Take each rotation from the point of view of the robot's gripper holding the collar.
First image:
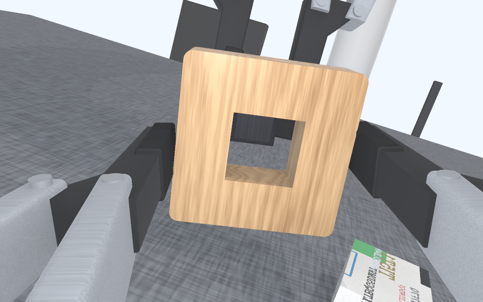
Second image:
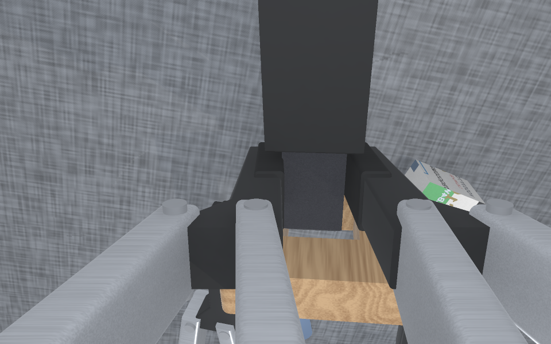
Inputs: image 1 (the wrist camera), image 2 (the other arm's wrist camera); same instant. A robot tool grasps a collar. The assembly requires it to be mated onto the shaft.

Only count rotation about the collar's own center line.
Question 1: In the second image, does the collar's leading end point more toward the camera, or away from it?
toward
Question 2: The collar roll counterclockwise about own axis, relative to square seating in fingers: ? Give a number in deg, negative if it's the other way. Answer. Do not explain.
-8
